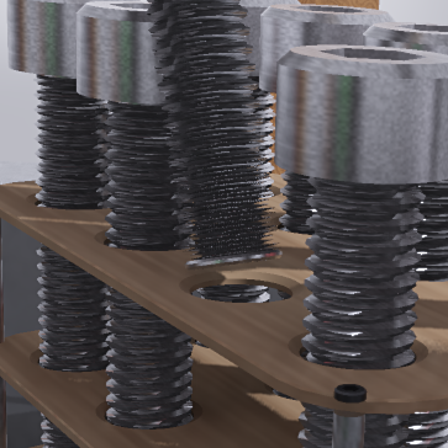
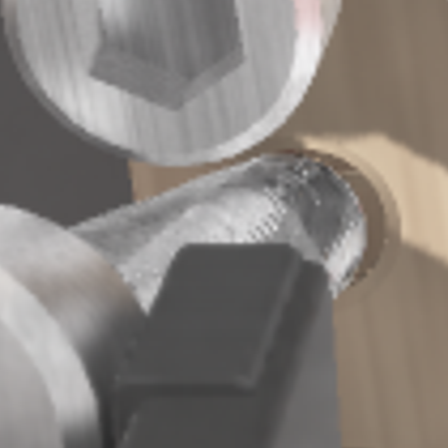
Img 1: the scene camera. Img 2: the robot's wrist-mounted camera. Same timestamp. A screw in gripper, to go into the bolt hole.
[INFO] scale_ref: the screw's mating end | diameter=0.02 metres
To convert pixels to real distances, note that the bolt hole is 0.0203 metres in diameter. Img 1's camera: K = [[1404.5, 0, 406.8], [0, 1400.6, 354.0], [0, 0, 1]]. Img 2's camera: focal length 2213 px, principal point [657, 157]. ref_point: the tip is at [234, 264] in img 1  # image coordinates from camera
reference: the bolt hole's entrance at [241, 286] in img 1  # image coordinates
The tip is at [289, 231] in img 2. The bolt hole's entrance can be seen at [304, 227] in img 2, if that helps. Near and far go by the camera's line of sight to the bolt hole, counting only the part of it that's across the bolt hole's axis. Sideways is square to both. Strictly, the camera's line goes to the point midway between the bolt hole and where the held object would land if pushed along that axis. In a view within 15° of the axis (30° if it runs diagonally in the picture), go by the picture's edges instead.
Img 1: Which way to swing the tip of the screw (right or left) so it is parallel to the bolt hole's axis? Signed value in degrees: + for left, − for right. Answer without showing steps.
+9.6
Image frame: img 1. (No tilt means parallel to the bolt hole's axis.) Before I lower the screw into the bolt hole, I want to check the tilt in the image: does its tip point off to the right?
Yes
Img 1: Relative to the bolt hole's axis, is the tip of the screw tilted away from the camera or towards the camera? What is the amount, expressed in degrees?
towards, 14.3 degrees
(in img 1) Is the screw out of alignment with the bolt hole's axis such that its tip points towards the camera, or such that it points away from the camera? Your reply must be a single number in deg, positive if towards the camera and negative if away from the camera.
+14.3
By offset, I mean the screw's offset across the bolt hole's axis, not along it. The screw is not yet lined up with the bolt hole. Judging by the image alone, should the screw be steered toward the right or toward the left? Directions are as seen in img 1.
Toward the right
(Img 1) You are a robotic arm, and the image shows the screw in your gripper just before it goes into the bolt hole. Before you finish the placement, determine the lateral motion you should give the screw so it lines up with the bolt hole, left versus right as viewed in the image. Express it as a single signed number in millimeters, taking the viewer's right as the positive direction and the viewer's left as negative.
+2 mm
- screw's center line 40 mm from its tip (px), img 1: [204, 60]
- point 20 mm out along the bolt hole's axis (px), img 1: [244, 186]
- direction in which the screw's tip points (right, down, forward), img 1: [0.14, 0.99, 0.08]
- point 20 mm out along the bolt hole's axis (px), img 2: [278, 297]
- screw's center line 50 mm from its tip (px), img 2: [175, 293]
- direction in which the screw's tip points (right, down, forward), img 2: [0.06, -0.09, 0.99]
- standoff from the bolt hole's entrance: 4 mm
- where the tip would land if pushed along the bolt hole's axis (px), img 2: [294, 217]
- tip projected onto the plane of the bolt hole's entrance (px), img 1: [233, 284]
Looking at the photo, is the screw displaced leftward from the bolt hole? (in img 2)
Yes
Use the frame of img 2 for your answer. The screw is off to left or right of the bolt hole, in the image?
Left
